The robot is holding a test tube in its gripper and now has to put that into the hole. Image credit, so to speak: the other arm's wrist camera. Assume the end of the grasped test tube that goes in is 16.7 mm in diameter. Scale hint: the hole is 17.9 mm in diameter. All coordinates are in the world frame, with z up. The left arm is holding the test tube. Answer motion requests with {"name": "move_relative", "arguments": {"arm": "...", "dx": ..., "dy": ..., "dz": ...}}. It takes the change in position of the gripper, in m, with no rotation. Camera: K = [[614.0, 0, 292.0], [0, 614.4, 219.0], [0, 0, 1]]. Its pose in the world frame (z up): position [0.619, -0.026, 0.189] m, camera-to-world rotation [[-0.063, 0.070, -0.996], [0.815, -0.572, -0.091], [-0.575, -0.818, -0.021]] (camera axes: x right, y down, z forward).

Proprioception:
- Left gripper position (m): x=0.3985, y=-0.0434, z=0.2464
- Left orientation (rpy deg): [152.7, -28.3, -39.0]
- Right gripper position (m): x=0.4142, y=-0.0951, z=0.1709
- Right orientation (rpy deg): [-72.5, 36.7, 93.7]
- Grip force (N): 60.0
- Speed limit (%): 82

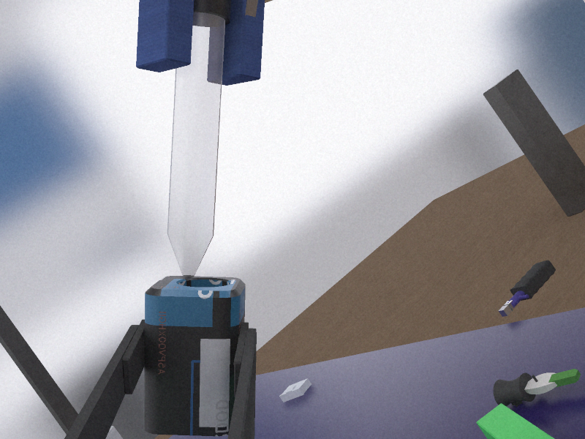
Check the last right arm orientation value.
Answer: [-72.5, 36.7, 93.7]
